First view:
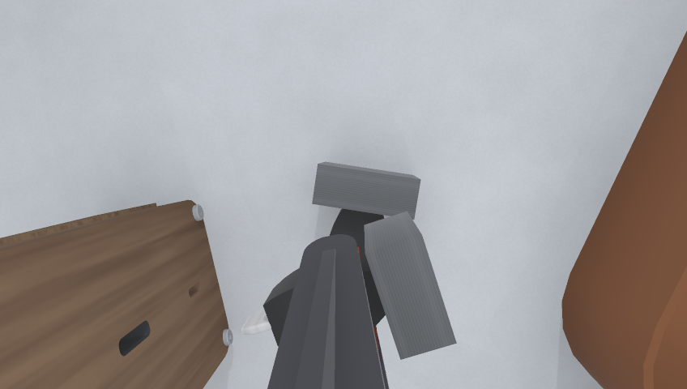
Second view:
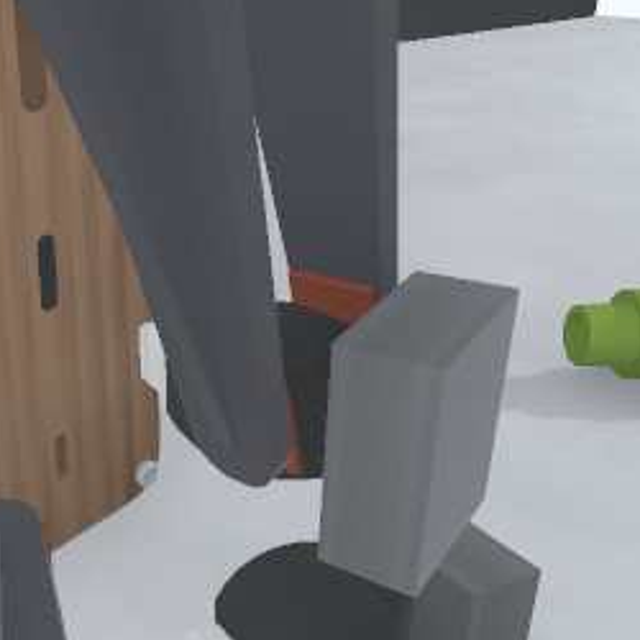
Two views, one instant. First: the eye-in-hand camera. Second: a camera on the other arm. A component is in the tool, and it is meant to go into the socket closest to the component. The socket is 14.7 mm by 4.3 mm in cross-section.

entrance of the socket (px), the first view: (135, 337)
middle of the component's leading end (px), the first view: (246, 324)
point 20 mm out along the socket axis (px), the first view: (211, 323)
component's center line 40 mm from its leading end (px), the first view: (391, 280)
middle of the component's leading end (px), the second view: (143, 351)
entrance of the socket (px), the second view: (47, 273)
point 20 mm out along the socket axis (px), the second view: (129, 298)
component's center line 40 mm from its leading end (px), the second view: (390, 421)
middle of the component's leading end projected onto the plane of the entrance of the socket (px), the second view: (33, 312)
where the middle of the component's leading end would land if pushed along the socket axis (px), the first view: (151, 342)
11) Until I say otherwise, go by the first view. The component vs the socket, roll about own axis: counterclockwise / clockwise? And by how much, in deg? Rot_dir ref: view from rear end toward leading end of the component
counterclockwise, 1°
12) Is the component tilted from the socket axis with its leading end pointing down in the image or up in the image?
down
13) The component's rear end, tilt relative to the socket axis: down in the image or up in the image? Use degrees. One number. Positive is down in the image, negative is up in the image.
-6
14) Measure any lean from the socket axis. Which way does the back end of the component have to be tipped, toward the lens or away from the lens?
Away from the lens
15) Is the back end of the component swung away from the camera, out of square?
No
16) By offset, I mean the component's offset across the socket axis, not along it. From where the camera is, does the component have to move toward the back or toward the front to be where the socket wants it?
front
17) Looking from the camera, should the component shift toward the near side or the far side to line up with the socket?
Near side
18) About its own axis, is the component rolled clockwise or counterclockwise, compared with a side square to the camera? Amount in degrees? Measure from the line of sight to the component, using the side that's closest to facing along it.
counterclockwise, 18°
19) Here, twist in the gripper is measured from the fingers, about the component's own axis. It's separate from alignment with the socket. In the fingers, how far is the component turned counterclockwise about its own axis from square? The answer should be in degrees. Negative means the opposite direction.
-16
